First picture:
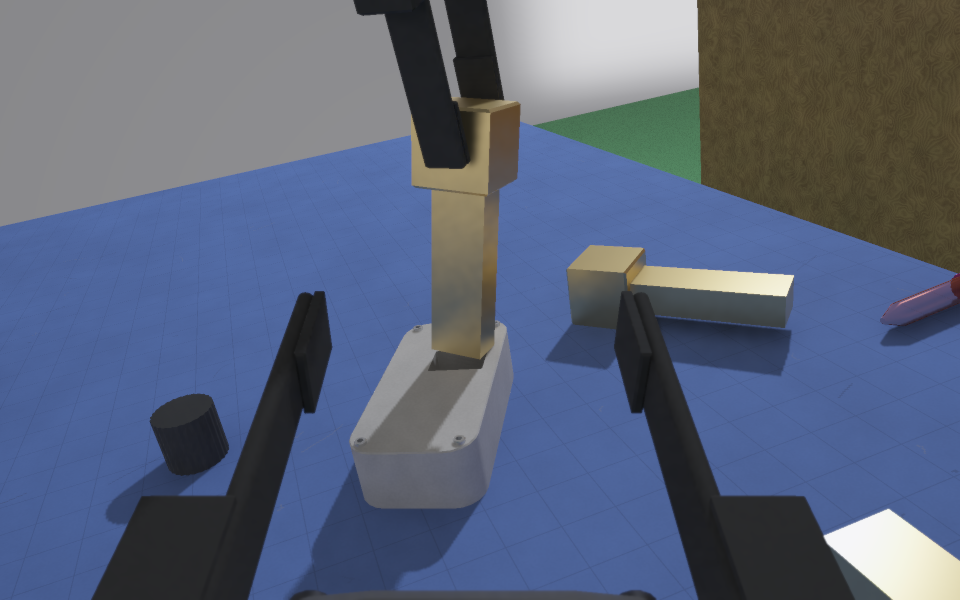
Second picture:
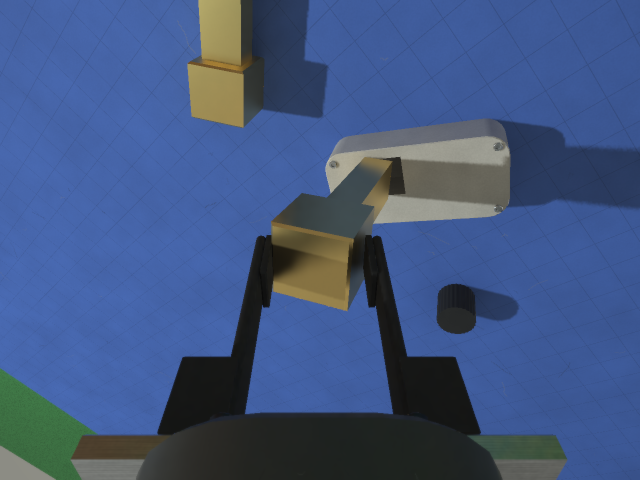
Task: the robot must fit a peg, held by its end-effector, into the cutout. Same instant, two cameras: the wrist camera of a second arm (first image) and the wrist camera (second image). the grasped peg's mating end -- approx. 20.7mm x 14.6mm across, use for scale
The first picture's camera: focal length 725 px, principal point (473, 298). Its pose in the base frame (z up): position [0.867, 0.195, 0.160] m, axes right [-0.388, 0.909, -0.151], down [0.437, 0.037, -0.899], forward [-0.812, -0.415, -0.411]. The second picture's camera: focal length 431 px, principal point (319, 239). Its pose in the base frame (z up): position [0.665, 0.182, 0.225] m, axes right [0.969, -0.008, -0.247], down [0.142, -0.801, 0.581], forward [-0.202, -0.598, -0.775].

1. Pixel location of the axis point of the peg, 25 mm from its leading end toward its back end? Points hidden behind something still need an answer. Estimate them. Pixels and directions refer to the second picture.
(363, 195)
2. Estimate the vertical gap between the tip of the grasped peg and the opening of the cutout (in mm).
2
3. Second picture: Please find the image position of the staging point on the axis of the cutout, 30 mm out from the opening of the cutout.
(380, 207)
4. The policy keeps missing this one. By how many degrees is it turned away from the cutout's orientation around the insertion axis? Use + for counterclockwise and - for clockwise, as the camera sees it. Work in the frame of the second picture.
-13.3°
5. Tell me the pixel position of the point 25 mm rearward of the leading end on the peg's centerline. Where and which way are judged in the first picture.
(464, 287)
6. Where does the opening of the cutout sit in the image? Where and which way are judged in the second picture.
(388, 177)
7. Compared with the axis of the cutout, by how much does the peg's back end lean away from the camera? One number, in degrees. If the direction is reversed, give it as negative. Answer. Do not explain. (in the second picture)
-6.8
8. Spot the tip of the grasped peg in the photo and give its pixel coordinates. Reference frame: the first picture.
(463, 346)
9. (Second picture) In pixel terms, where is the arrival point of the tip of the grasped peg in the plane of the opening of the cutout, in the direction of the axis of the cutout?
(377, 176)
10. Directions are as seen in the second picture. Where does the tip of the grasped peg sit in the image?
(376, 178)
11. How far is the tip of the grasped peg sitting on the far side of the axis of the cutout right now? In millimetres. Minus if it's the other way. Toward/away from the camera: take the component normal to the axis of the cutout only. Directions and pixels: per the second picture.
1
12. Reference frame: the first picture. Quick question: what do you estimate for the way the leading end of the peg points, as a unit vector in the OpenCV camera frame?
[-0.02, 0.93, 0.37]
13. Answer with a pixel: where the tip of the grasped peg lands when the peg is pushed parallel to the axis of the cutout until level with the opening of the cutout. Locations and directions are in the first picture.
(464, 352)
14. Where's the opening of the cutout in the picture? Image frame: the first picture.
(458, 359)
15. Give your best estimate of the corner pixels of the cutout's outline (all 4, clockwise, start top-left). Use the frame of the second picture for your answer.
(370, 159), (400, 156), (405, 193), (377, 196)
